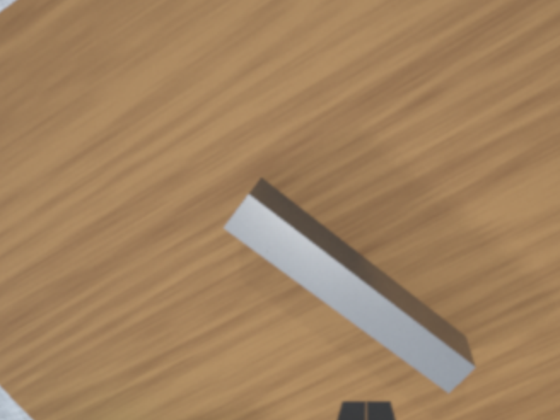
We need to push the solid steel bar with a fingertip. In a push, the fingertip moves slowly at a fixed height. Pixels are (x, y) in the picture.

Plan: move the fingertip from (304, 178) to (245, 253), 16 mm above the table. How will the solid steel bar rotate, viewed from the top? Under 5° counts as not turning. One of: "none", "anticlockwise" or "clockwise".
anticlockwise
